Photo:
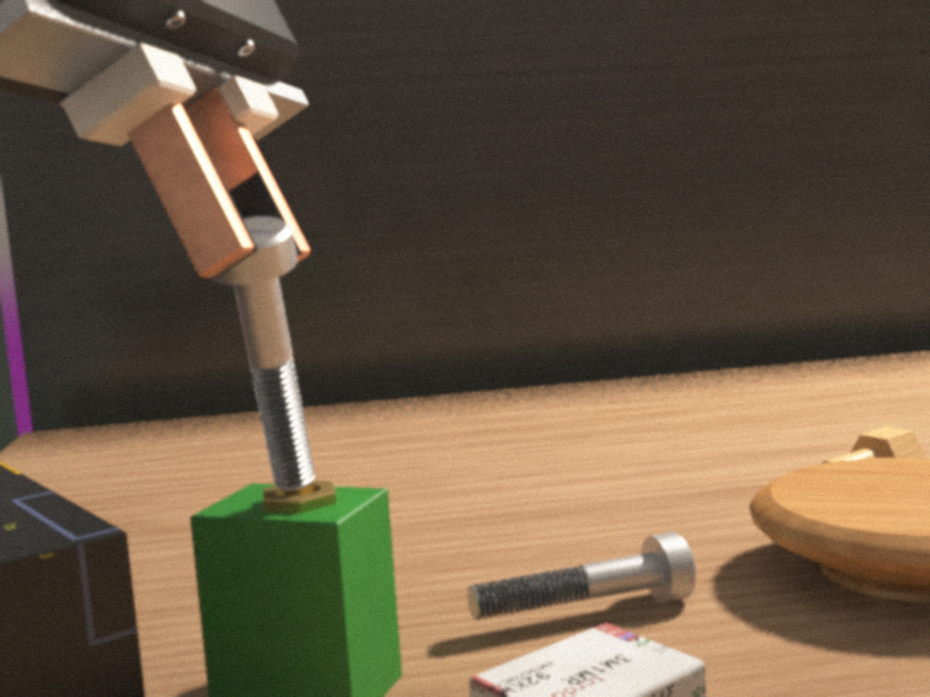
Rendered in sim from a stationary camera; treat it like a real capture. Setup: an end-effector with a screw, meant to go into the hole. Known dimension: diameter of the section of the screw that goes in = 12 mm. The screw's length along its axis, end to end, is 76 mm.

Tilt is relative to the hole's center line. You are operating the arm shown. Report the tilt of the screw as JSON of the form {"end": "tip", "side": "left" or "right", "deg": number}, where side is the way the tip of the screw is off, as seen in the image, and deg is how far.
{"end": "tip", "side": "right", "deg": 5.0}
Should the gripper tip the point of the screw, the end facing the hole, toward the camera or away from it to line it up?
Toward the camera
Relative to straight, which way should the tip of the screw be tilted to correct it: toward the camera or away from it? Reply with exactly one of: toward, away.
toward
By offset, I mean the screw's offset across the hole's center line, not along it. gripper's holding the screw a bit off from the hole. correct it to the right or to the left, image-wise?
to the right
